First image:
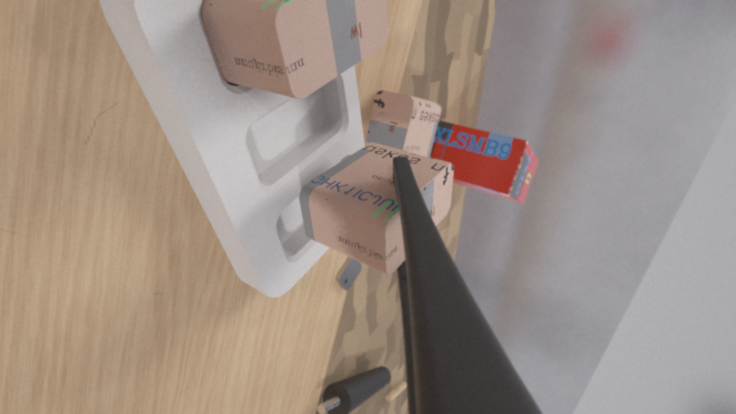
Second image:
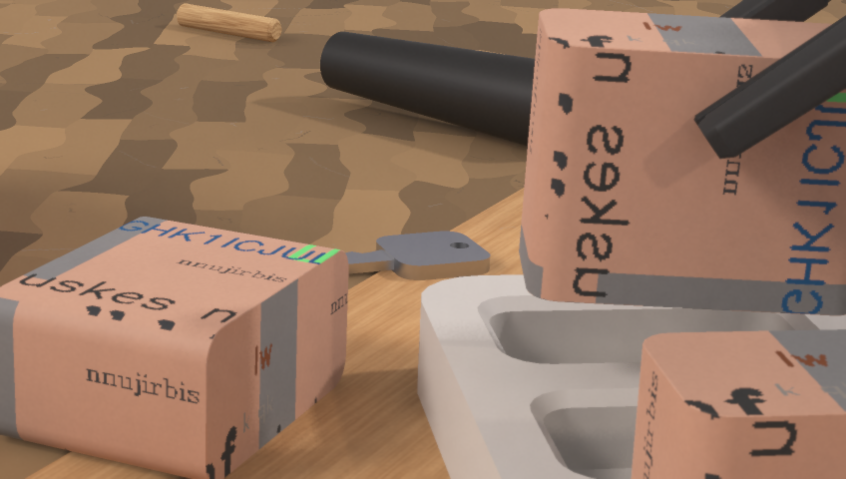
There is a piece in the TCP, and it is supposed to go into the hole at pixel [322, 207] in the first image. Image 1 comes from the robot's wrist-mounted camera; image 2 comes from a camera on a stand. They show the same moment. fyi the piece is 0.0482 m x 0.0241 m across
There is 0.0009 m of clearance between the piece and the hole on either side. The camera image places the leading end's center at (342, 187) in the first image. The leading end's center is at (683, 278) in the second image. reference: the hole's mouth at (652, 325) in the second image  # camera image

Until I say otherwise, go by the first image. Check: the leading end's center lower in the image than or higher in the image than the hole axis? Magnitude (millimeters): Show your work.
Leading end at (342, 187), hole at (322, 207)
Gap along the axis ≈ 13.5 mm
Pushed straight in, it lands at (317, 178)
Its miss has a component of 24.6 px toward the top of the picture
Scale that way ≈ 2.28 px/mm
Offset = 24.6 / 2.28 = 10.8 mm
Final answer: 10.8 mm higher
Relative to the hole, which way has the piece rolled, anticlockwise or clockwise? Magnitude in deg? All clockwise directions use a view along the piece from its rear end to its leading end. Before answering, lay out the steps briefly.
Across its leading end, its midline runs from (340, 161) to (345, 212)
Matched to the hole, that would run from (337, 163) to (347, 209)
So it's rolled about 8° clockwise
Final answer: 8° clockwise
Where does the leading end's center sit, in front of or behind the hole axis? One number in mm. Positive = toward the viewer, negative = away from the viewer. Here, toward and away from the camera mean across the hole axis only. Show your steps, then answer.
The first image: leading end at (342, 187), hole at (322, 207)
The second image: leading end at (683, 278), hole at (652, 325)
Let g be the gap along the axis, d the offset away from the first image's camera, and s the offset downward in the first image
s ≈ -10.8 mm
In the first image it looks 4.5 mm out along the axis: 0.82 g + 0.57 d + 0.02 s = 4.5
In the second image it looks 3.8 mm across the axis (right is positive): -0.85 d + 0.53 s = 3.8
Solving: g = 13.5 mm, d = -11.2 mm
Final answer: 11.2
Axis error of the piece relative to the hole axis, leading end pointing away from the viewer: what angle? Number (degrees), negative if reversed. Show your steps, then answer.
If it were straight, the piece would be seen about 57° from end-on
It's seen about 55° from end-on
Its rear end leans 57 - 55 = 2° toward the viewer, so its leading end points away from the viewer
Final answer: 2
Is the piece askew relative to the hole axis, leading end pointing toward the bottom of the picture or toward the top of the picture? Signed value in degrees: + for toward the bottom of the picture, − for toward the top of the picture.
1
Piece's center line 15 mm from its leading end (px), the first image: (372, 198)
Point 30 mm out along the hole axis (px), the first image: (378, 229)
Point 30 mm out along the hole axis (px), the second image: (668, 144)
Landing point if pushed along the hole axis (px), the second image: (675, 362)
